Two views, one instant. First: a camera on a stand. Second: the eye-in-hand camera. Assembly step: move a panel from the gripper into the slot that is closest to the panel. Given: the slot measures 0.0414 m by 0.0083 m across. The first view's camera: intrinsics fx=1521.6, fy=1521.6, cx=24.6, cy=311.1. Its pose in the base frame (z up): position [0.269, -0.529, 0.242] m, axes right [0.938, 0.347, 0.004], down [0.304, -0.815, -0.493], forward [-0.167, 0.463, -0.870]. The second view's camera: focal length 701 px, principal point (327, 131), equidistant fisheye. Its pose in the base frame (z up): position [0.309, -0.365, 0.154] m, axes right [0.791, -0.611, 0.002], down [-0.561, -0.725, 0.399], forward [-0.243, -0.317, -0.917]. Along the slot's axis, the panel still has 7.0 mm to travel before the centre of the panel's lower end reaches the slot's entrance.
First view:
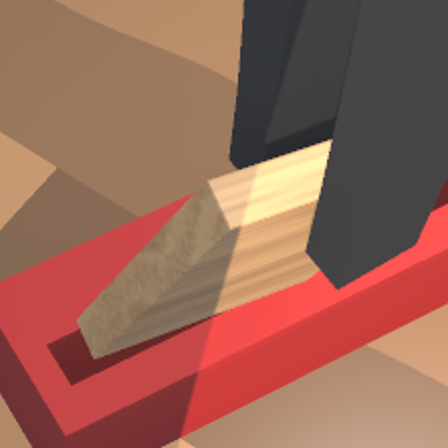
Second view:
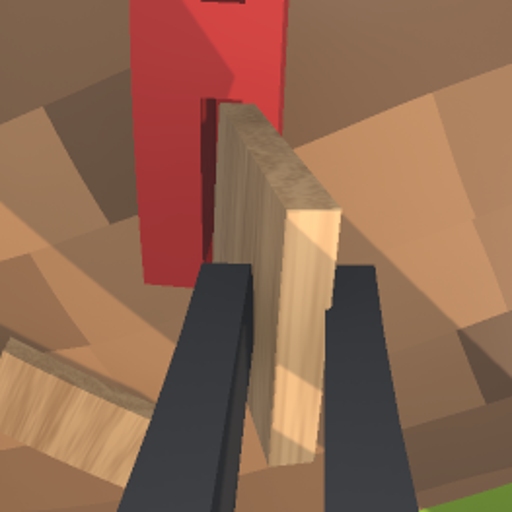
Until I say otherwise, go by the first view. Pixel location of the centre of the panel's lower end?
(193, 300)
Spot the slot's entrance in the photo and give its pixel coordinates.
(170, 311)
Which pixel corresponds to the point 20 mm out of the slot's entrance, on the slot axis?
(181, 246)
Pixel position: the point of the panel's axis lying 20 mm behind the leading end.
(243, 256)
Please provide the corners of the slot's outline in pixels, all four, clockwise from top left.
(46, 344), (263, 241), (290, 279), (71, 385)
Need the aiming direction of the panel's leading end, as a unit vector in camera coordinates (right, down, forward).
[-0.26, 0.31, 0.91]
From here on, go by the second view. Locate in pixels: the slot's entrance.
(221, 191)
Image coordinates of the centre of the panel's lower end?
(231, 201)
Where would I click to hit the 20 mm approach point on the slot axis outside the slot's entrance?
(206, 243)
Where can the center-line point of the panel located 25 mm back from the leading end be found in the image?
(256, 255)
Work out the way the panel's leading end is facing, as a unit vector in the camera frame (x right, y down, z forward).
[-0.29, -0.27, 0.92]
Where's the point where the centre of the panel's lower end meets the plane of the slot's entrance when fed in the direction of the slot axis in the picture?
(235, 184)
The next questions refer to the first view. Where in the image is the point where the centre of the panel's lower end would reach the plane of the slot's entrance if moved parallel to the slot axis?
(189, 321)
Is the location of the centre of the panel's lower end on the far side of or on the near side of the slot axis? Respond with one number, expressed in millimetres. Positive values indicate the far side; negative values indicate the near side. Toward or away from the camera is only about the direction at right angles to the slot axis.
-1.1
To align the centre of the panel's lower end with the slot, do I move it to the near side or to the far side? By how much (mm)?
1.1 mm to the far side
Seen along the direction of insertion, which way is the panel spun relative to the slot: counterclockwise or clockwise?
It's spun clockwise.
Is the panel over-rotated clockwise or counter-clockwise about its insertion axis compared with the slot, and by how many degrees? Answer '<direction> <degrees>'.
clockwise 3
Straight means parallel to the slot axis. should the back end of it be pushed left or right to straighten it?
left
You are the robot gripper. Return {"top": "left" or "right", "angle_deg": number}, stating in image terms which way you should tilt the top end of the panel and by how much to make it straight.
{"top": "left", "angle_deg": 17}
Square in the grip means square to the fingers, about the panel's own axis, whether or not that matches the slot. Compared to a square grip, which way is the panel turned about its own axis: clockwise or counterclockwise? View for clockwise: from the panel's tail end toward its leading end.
Clockwise
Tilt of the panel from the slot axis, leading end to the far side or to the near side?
Far side
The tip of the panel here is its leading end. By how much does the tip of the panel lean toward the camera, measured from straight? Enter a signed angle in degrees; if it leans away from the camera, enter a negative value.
-7°
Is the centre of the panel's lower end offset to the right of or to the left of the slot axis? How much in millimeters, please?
3.4 mm right
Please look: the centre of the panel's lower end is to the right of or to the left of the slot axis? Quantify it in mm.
3.4 mm right
